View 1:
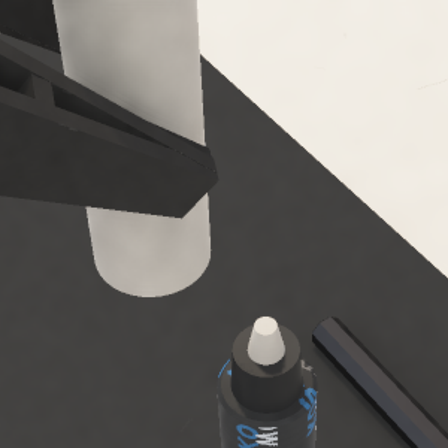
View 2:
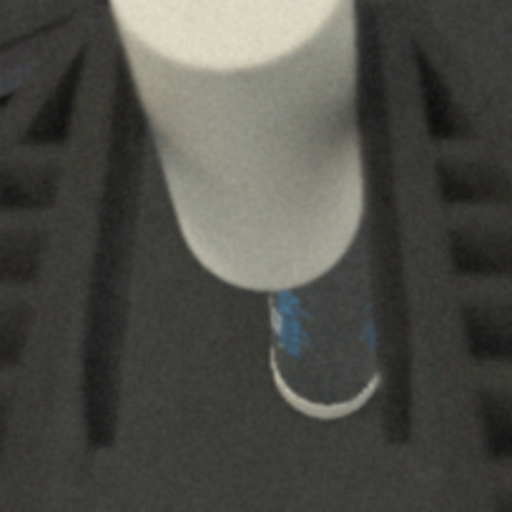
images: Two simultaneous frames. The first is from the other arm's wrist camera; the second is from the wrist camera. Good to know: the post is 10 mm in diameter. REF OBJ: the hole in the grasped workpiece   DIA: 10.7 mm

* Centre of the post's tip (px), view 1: [265, 325]
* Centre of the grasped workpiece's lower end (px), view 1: [152, 254]
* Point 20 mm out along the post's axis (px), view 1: [263, 222]
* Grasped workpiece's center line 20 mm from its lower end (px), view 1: [139, 133]
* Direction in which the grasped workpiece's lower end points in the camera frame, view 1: [0.04, 0.56, 0.83]
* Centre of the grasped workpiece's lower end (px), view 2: [269, 200]
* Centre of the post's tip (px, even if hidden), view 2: [335, 89]
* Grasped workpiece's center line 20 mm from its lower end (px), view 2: [254, 113]
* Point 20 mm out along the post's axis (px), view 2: [338, 2]
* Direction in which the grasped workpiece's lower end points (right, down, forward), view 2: [0.06, 0.48, 0.87]
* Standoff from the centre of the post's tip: 11.1 mm
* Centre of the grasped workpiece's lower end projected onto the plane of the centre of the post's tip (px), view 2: [271, 238]
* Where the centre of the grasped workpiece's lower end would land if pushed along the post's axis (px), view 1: [159, 308]

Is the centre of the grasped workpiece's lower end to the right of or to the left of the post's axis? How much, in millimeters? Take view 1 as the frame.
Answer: 13.6 mm left

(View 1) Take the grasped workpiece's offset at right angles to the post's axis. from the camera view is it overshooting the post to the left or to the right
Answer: to the left

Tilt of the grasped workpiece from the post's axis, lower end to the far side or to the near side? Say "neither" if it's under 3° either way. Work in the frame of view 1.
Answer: neither

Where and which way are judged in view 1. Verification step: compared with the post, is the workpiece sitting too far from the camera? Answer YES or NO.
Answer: YES

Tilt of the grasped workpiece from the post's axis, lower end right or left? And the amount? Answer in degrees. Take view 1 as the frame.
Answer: 1° left

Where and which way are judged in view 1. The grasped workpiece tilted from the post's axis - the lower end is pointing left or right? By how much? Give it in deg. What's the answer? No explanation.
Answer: 1° left
